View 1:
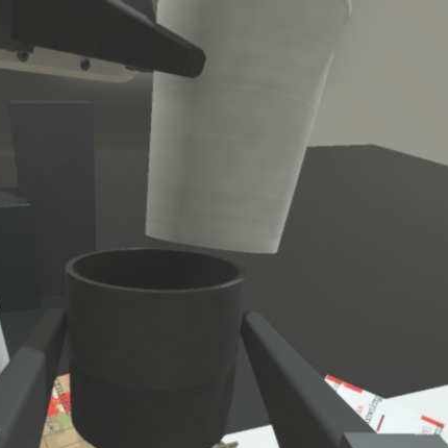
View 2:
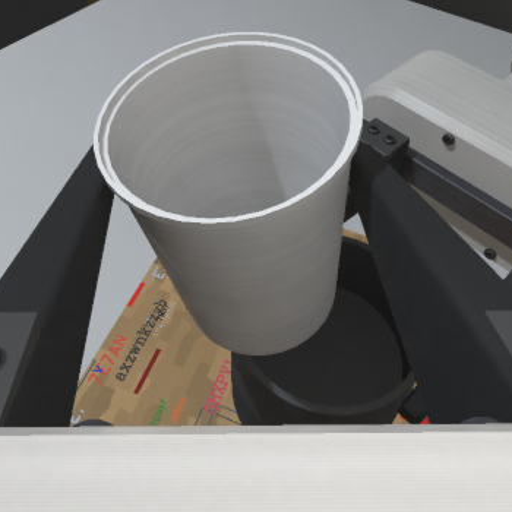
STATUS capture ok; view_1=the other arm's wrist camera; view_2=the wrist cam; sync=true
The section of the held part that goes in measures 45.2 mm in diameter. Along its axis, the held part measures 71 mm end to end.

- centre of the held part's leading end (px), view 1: (209, 242)
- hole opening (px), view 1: (155, 265)
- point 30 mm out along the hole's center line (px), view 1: (159, 170)
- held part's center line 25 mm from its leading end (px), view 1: (222, 167)
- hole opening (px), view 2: (328, 313)
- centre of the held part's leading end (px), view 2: (259, 283)
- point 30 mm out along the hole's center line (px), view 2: (340, 259)
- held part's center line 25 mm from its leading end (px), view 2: (249, 235)
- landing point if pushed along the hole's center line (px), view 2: (258, 293)
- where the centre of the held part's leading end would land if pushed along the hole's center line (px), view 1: (208, 260)
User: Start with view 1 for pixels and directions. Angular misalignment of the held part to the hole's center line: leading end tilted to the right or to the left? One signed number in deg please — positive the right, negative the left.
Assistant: -5
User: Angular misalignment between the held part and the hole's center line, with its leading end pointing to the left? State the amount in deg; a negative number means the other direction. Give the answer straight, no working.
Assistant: 5
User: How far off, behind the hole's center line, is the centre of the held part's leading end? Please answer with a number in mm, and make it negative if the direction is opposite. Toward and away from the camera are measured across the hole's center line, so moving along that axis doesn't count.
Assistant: 12.3
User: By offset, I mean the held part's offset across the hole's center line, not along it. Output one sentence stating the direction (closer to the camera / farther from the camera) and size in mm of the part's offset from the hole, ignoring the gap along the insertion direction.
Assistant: The part is 12.3 mm farther from the camera.
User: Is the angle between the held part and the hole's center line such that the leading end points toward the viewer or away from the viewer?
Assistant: toward
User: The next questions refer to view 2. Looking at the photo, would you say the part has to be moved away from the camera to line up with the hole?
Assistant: No
